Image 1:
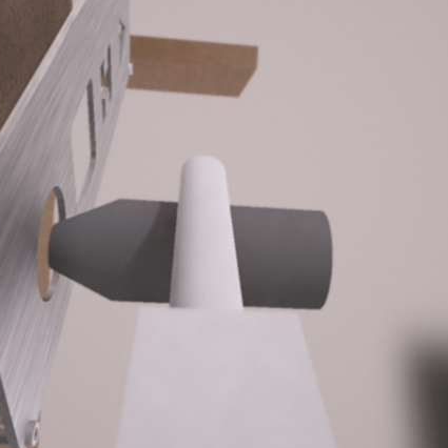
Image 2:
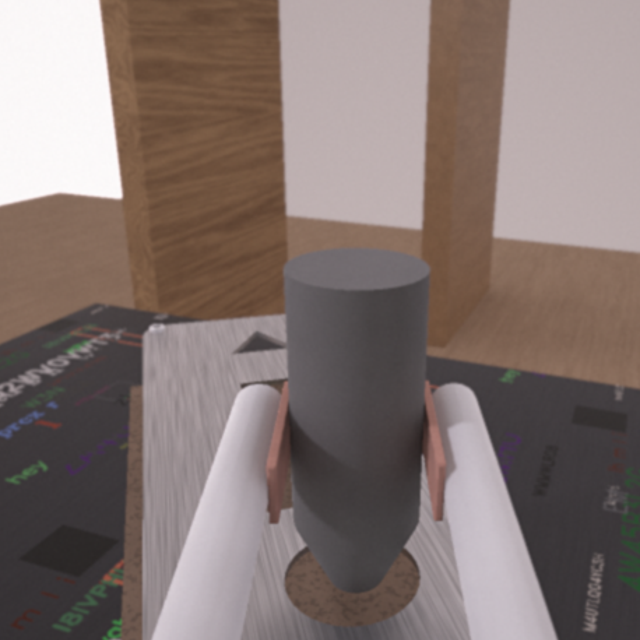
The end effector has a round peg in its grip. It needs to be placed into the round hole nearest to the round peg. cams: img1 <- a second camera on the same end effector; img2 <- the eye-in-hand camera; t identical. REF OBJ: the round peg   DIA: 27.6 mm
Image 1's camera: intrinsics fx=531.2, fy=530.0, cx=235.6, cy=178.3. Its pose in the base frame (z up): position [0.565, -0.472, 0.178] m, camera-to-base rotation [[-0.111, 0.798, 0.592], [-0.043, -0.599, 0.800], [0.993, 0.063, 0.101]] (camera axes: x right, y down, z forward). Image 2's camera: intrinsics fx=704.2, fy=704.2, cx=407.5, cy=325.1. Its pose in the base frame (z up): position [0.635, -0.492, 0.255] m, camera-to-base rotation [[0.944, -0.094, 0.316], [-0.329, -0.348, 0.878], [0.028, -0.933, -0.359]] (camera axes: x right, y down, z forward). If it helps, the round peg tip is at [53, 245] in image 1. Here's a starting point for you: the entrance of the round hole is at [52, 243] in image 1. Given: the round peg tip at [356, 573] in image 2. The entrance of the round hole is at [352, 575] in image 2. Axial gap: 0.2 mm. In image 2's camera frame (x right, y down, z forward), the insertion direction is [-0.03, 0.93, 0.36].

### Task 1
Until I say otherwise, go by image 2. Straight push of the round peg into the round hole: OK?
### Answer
Yes. It's lined up and straight, so slide it straight in.
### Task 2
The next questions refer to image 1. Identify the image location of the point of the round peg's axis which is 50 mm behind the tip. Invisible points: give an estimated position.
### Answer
[239, 255]
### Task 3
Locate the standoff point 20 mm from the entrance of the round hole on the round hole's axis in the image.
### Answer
[128, 247]
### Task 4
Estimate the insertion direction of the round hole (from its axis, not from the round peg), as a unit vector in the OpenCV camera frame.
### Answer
[-0.99, -0.06, -0.10]
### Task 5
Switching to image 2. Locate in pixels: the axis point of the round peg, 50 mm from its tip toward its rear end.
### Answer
[357, 374]
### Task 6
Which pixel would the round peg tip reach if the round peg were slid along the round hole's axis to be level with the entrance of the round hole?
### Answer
[356, 574]
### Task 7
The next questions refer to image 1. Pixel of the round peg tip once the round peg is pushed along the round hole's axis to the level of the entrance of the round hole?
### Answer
[53, 245]
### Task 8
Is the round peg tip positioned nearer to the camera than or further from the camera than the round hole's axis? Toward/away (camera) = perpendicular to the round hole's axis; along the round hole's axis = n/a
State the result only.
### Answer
Further
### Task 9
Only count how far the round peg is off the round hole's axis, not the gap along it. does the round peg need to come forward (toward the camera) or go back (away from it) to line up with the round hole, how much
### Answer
forward, 0.6 mm
